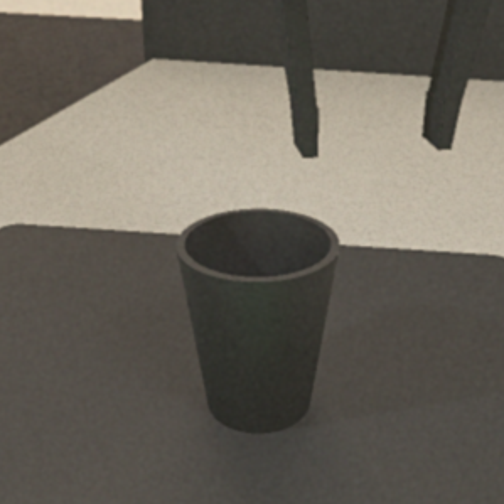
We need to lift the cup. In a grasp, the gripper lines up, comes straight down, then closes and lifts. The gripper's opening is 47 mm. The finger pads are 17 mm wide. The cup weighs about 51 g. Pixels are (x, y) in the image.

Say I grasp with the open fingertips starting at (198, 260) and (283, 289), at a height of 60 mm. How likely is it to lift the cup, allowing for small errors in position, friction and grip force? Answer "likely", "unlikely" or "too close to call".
likely
